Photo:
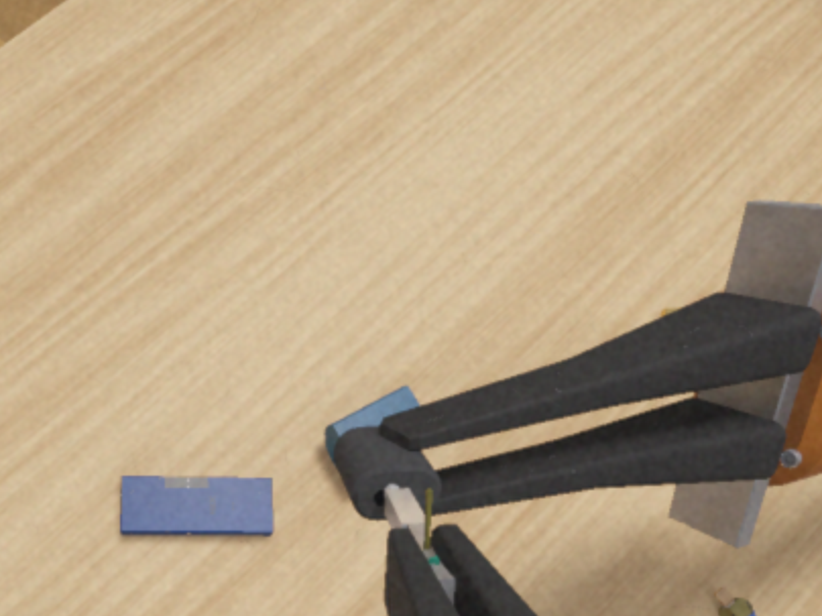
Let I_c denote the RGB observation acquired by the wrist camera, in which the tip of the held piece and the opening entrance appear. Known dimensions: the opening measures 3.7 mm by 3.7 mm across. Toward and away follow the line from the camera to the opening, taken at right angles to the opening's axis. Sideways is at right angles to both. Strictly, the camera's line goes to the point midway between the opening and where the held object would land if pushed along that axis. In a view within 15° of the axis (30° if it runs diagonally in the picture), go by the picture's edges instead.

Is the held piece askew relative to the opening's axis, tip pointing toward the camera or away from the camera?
Away
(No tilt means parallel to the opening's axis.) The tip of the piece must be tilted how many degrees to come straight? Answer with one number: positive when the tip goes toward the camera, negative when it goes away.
+9°
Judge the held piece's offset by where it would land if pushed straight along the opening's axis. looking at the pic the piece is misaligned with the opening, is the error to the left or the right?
to the right
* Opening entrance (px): (381, 498)
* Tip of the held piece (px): (391, 492)
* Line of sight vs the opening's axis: 28°
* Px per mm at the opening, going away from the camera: 4.1
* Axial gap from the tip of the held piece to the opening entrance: 1 mm
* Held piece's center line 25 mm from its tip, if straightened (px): (421, 547)
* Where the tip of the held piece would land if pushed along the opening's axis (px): (390, 489)
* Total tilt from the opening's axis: 9°
